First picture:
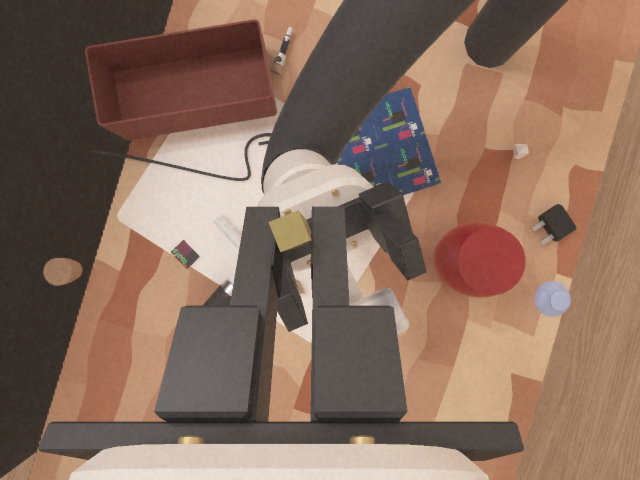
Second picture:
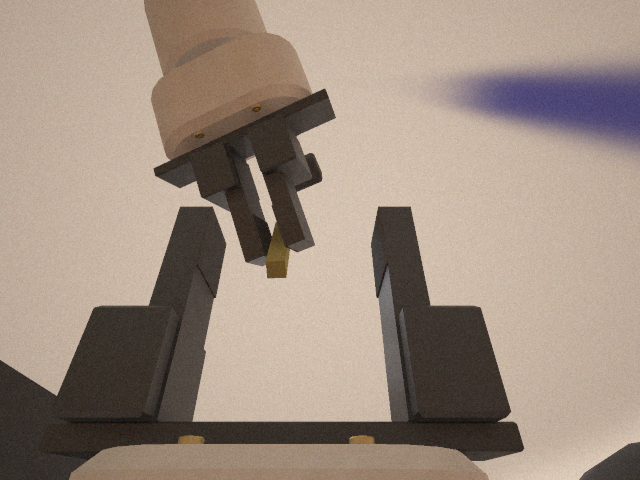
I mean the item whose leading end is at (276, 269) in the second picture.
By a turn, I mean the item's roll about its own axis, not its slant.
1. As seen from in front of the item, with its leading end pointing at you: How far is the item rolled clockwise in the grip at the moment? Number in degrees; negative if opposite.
22
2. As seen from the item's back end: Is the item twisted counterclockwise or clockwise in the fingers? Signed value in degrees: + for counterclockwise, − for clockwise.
22
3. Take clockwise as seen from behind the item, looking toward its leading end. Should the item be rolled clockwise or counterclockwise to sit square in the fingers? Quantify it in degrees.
clockwise, 22 degrees
